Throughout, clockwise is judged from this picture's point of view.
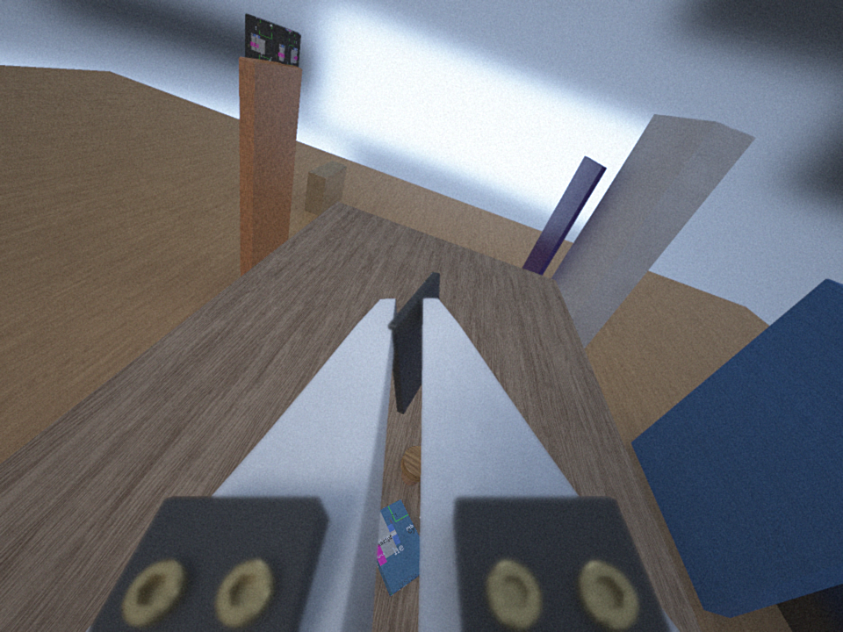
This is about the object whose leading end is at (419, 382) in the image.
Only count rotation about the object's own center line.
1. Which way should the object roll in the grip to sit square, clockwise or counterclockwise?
Counterclockwise
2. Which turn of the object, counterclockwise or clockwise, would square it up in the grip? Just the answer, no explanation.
Counterclockwise
